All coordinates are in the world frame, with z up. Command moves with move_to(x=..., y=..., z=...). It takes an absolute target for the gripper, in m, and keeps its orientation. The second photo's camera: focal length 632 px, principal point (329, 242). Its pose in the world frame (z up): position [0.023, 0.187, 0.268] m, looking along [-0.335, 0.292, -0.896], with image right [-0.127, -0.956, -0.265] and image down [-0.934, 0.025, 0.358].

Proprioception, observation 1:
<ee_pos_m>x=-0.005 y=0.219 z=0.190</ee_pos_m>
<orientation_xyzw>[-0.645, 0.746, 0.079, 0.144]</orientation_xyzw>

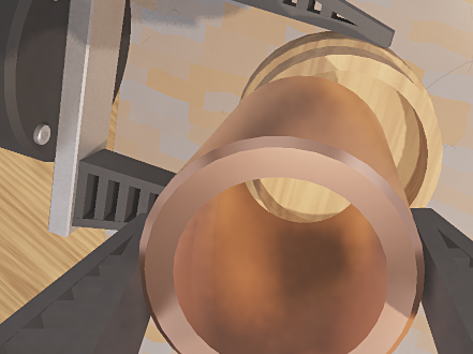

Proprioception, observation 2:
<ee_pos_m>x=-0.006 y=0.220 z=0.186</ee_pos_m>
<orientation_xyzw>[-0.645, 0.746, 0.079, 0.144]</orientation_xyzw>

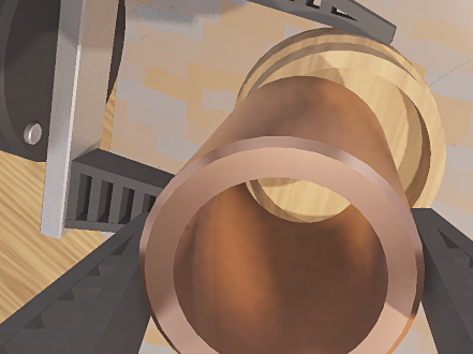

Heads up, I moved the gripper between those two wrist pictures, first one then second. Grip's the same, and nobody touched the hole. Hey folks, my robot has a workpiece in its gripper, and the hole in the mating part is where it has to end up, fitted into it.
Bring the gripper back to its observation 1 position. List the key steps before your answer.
Now at x=-0.006 y=0.220 z=0.186
Move by x=0.001 y=-0.001 z=0.004
x: -0.006 + 0.001 = -0.005
y: 0.220 - 0.001 = 0.219
z: 0.186 + 0.004 = 0.190
Answer: move_to(x=-0.005, y=0.219, z=0.190)
